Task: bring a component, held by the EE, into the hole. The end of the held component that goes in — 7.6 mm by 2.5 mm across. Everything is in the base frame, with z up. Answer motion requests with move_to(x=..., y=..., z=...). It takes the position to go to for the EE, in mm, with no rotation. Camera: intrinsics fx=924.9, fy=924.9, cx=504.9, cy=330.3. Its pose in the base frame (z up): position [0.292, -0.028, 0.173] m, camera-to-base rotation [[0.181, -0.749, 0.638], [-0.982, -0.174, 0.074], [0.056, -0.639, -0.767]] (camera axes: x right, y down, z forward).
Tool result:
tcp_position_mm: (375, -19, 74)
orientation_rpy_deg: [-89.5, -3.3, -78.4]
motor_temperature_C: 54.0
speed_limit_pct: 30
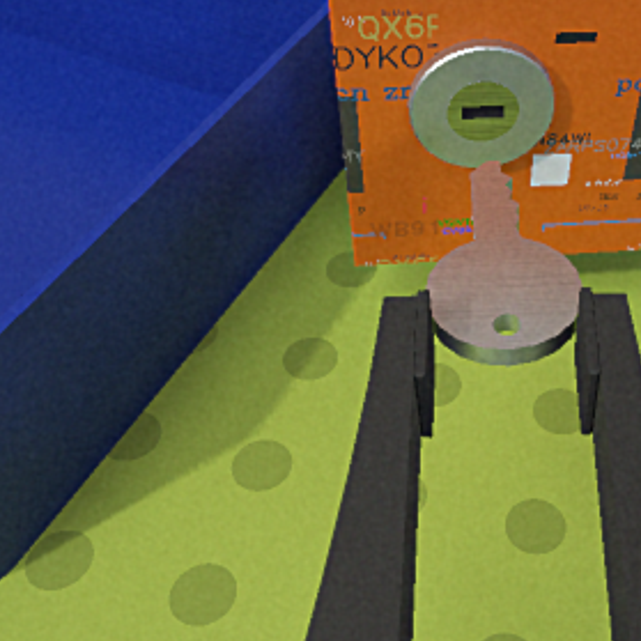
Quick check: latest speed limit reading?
30%
